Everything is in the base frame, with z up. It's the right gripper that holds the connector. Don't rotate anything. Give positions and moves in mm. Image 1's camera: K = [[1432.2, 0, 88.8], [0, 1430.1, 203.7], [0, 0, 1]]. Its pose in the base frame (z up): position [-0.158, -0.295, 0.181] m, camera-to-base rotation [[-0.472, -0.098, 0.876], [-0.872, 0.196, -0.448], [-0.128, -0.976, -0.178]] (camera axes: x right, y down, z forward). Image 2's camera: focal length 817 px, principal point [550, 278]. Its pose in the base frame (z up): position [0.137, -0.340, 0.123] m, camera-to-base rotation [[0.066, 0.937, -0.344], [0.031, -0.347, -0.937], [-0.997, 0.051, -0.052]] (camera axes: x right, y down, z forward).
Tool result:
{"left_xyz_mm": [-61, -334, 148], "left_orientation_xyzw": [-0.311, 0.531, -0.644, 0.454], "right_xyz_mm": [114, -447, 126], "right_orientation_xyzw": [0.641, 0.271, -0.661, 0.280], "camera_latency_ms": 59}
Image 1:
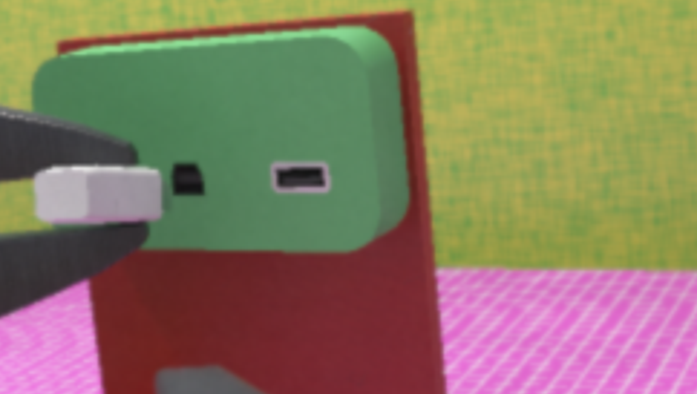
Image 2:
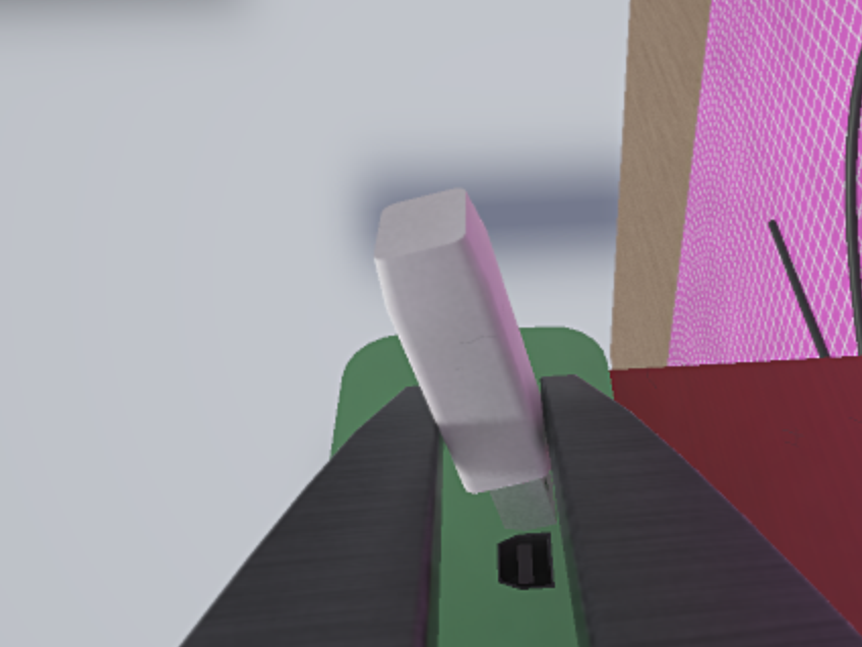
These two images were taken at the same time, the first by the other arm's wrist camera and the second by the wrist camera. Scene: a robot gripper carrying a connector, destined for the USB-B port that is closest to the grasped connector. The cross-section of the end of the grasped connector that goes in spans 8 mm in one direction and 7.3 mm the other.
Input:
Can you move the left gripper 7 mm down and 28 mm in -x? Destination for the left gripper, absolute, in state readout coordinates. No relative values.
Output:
[-89, -334, 141]

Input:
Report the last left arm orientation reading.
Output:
[-0.311, 0.531, -0.644, 0.454]
